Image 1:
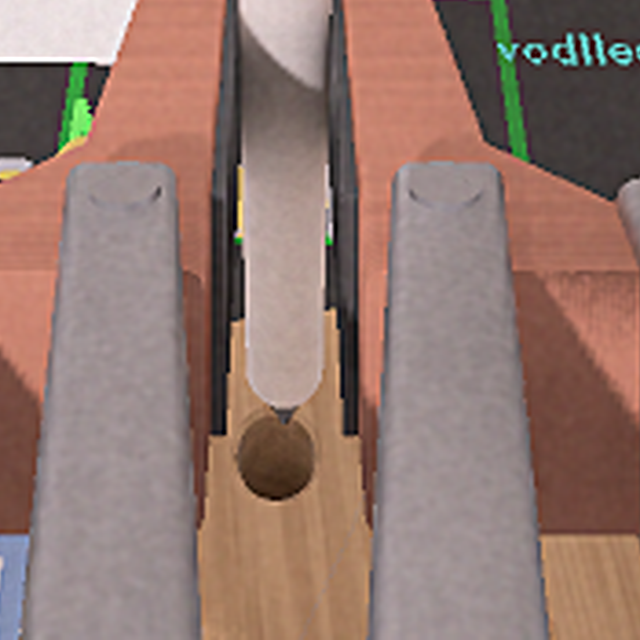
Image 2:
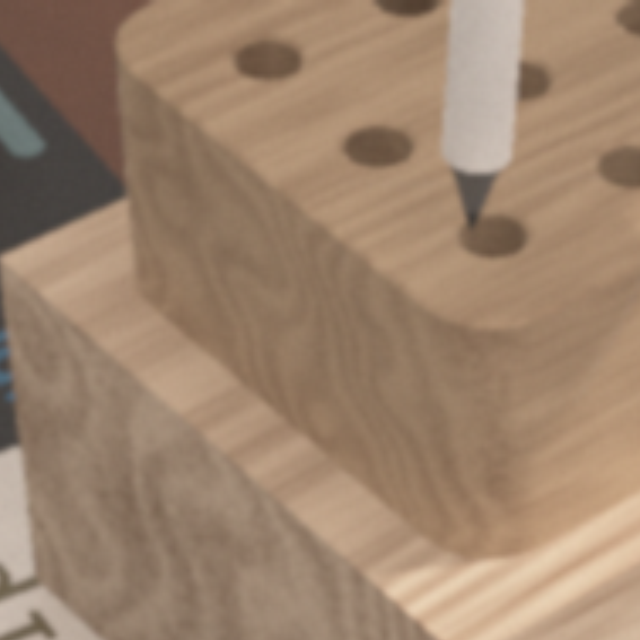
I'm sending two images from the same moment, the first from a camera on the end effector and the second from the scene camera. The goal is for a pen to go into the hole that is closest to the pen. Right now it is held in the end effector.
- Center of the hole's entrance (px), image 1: (276, 452)
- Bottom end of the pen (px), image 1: (284, 420)
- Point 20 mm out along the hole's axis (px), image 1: (275, 321)
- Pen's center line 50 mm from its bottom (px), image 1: (284, 95)
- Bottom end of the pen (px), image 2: (471, 226)
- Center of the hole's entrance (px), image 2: (492, 232)
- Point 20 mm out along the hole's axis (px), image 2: (494, 81)
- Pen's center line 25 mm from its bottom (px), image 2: (485, 30)
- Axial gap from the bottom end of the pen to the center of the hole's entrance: 1.2 mm
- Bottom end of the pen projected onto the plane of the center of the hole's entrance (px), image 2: (471, 234)
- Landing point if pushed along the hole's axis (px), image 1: (284, 428)
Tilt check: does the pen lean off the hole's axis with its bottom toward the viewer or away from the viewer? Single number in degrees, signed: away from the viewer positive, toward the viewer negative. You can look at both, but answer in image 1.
4
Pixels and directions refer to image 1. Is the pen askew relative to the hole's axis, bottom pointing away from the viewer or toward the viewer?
Away
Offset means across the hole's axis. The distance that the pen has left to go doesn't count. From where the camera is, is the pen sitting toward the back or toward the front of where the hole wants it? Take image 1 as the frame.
back
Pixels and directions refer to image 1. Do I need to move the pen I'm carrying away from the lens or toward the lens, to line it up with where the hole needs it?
I need to move it toward the lens.
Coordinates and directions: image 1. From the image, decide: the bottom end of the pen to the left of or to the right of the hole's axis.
Right
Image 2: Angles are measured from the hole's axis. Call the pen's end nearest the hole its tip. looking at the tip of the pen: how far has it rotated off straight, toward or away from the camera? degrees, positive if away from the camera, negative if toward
-2°
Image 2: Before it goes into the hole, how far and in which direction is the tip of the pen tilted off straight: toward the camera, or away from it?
2° toward the camera
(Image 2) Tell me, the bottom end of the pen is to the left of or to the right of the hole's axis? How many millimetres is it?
Left, 2.4 mm
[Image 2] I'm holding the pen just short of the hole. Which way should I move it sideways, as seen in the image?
Right.
